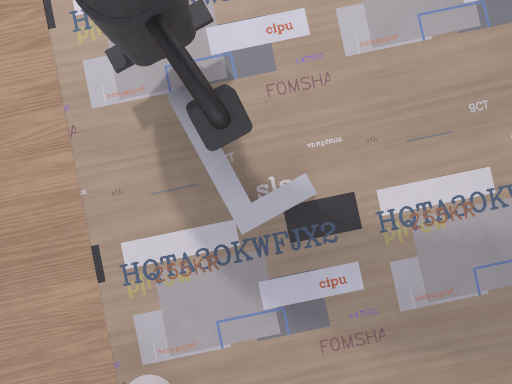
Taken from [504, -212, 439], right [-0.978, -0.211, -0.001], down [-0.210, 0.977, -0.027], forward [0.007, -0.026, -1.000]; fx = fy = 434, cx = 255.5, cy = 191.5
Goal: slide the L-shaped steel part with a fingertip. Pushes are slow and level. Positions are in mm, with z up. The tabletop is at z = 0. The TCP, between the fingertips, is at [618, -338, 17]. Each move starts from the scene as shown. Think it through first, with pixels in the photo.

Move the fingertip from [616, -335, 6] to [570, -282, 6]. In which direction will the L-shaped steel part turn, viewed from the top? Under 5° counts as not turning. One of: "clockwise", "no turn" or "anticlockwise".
Center of mass: [234, 170]
Path: [173, 60] to [207, 121]
The line of the push goes through the center of mass.
That leaves almost no lever to turn it.
Answer: no turn

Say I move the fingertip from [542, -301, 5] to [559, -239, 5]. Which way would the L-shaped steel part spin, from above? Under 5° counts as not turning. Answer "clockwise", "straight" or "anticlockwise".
Center of mass: [234, 170]
Path: [238, 109] to [208, 166]
Looking along the push, its line passes 25 mm right of the center of mass.
Pushing on the right turns it counterclockwise.
Answer: anticlockwise

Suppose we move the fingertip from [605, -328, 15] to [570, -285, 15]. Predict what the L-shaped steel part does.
Center of mass: [234, 170]
Path: [180, 67] to [206, 117]
Looking along the push, its line passes 1 mm left of the center of mass.
That leaves almost no lever to turn it.
Answer: It slides along with almost no turn.

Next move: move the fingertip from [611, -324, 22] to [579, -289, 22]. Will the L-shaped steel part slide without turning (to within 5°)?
Center of mass: [234, 170]
Path: [172, 68] to [197, 109]
The line of the push goes through the center of mass.
That leaves almost no lever to turn it.
Answer: Yes
